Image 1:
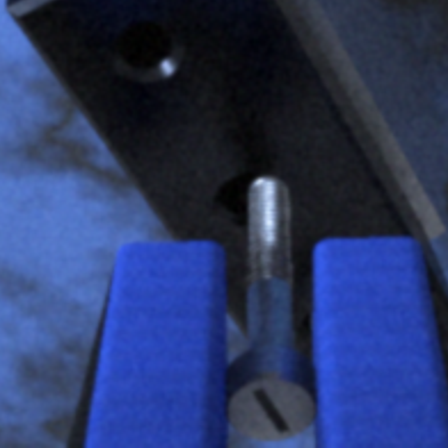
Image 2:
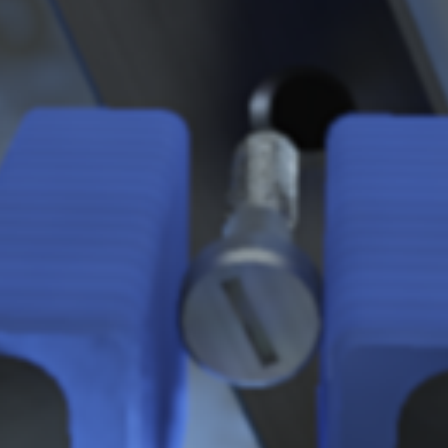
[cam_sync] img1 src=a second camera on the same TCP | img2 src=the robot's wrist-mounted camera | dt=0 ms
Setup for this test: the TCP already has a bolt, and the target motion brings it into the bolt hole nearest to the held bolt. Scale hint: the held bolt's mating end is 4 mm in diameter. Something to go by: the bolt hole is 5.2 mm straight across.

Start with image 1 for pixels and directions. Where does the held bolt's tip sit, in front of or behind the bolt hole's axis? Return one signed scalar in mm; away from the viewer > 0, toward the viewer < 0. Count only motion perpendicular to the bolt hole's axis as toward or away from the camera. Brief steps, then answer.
Image 1: tip at (269, 192), bolt hole at (245, 199)
Image 2: tip at (265, 161), bolt hole at (304, 118)
Let g be the gap along the axis, d the offset away from image 1's camera, and s the offset to the right in image 1
s ≈ 2.4 mm
In image 1 it looks -0.1 mm out along the axis: 0.7 g + 0.72 d - 0.01 s = -0.1
In image 2 it looks 3.6 mm out along the axis: 0.35 g - 0.72 d + 0.59 s = 3.6
Solving: g = 2.0 mm, d = -2.1 mm
Final answer: -2.1

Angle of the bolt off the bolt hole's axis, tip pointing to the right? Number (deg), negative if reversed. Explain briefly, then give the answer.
Tip at (269, 192)
20 mm back along its center line: (270, 370)
If it were straight, that would be at (314, 367)
The difference has a component of 43.5 px to the left
At about 12.31 px/mm, that's 43.5 / 12.31 = 3.5 mm
Its back end leans asin(3.5 / 20) = 10° that way, so its tip points to the right
Final answer: 10

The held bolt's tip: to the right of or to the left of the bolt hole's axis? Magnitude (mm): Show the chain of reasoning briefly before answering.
Tip at (269, 192), bolt hole at (245, 199)
Gap along the axis ≈ 2.0 mm
Pushed straight in, it lands at (265, 178)
Its miss has a component of 24.1 px to the right
Scale that way ≈ 9.92 px/mm
Offset = 24.1 / 9.92 = 2.4 mm
Final answer: Right, 2.4 mm

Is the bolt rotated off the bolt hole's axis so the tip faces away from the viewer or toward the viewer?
Away

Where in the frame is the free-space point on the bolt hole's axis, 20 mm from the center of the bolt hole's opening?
(285, 371)

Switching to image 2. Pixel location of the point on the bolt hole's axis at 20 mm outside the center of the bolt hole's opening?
(231, 232)

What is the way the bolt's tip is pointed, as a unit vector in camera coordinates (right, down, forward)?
[0.05, -0.41, 0.91]

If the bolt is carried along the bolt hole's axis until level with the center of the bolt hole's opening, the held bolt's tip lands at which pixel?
(271, 151)

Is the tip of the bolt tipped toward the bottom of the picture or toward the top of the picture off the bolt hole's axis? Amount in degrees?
Up, 1 deg
